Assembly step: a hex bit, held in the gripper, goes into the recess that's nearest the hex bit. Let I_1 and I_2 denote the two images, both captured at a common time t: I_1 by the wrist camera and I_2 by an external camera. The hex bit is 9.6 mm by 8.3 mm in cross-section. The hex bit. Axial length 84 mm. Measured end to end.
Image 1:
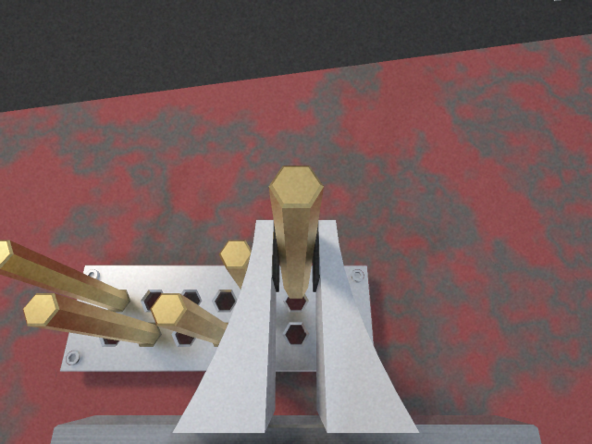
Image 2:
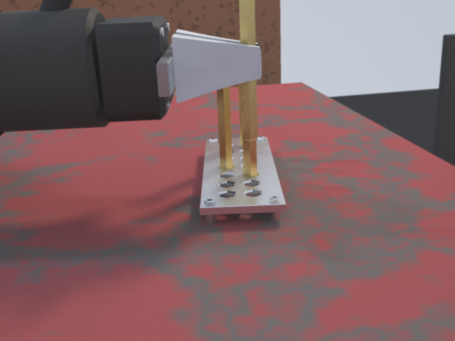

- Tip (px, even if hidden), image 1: (295, 288)
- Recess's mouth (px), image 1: (295, 300)
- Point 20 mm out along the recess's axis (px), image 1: (295, 292)
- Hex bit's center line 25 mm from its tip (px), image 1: (295, 271)
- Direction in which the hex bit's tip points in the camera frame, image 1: [0.00, 0.39, 0.92]
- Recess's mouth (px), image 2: (251, 183)
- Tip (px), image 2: (250, 139)
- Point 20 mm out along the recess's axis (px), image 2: (250, 151)
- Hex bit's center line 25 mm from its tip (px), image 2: (249, 97)
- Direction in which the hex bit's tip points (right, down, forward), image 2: [0.04, 0.94, 0.33]
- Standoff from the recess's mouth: 27.7 mm
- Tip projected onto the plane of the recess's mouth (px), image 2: (251, 183)
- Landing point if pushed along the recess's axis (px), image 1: (295, 300)
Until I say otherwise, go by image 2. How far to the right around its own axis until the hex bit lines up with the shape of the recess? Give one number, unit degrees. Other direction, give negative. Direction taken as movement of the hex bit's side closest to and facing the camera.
0
